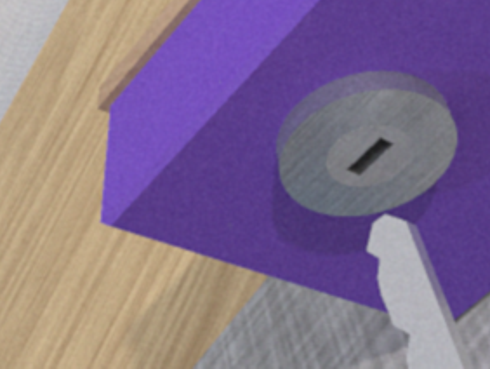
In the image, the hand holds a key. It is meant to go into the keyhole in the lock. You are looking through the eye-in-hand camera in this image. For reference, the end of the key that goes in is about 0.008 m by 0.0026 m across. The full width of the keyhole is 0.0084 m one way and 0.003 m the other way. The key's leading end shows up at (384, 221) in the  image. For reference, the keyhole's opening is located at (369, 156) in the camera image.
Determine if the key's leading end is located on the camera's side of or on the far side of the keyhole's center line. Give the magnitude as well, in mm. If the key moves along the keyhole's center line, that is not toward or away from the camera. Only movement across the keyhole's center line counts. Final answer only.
2.8 mm to the far side
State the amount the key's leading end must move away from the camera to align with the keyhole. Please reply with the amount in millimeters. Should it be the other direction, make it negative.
-2.8
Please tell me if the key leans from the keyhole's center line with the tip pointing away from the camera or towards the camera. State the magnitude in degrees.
5.7 degrees towards
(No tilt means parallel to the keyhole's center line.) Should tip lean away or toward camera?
away
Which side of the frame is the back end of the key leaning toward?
Right
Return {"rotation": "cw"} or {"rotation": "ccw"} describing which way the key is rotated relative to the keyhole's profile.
{"rotation": "cw"}
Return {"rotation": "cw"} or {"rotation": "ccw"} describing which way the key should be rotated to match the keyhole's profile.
{"rotation": "ccw"}
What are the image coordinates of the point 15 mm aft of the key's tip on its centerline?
(419, 317)
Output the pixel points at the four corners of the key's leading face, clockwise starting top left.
(373, 223), (384, 214), (395, 218), (383, 227)
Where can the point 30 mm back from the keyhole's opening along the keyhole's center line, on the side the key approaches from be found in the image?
(420, 339)
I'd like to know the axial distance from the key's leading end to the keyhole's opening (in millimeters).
10.0
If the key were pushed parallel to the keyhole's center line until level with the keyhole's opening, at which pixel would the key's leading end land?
(369, 168)
